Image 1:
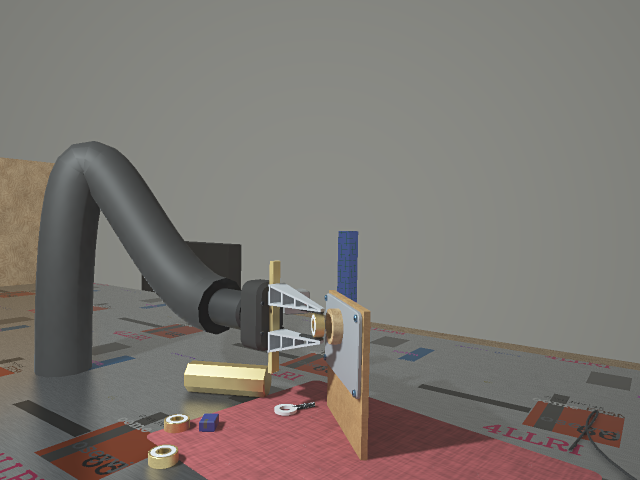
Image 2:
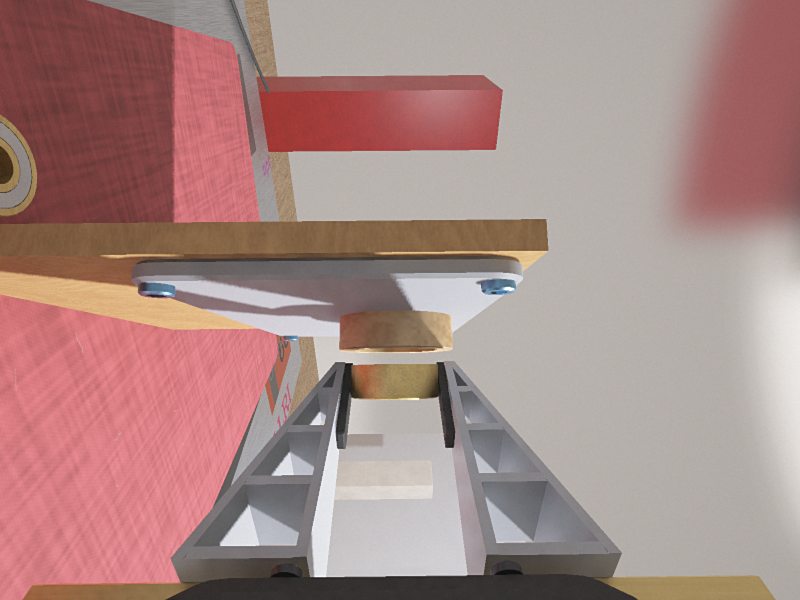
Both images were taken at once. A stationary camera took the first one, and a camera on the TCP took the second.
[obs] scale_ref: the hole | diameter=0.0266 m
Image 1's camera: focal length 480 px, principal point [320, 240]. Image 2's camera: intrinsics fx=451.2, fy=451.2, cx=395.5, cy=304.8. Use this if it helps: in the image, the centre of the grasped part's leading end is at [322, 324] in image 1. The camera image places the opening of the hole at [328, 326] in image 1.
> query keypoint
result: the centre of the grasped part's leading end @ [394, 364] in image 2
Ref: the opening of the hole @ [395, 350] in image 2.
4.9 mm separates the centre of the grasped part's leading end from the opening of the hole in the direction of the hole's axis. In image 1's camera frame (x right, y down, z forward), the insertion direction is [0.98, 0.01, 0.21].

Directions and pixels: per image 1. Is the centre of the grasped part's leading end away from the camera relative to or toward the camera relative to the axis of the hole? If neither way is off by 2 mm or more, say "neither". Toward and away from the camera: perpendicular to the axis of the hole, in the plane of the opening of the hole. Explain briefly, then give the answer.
Image 1: leading end at [322, 324], hole at [328, 326]
Image 2: leading end at [394, 364], hole at [395, 350]
Let g be the gap along the axis, d the offset away from image 1's camera, and s the offset downward in image 1
s ≈ -1.9 mm
In image 1 it looks 7.1 mm out along the axis: 0.97 g + 0.23 d = 7.1
In image 2 it looks 4.3 mm out along the axis: 1.0 g - 0.05 d + 0.01 s = 4.3
Solving: g = 4.8 mm, d = 10.5 mm
Answer: Away
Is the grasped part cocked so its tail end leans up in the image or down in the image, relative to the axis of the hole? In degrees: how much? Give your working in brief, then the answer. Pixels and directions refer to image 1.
Leading end at [322, 324]
10 mm back along its center line: [312, 325]
If it were straight, that would be at [312, 325]
The difference has a component of 0.0 px up in the image
At about 0.96 px/mm, that's 0.0 / 0.96 = 0.0 mm
Its tail end leans asin(0.0 / 10) = 0° that way
Answer: 0 degrees
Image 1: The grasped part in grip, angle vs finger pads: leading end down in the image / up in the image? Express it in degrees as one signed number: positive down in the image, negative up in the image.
0
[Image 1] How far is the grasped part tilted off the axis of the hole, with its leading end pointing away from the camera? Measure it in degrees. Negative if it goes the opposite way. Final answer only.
0
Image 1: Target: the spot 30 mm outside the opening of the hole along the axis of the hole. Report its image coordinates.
[300, 327]
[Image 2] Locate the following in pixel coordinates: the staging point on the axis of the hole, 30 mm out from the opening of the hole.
[396, 446]
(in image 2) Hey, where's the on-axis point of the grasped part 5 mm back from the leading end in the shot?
[394, 381]
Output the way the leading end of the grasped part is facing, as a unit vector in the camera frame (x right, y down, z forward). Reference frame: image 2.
[-0.01, -0.99, 0.15]
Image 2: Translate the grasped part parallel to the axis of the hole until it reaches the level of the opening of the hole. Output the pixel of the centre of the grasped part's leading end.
[394, 348]
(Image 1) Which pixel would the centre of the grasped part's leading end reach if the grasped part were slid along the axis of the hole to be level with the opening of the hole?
[326, 324]
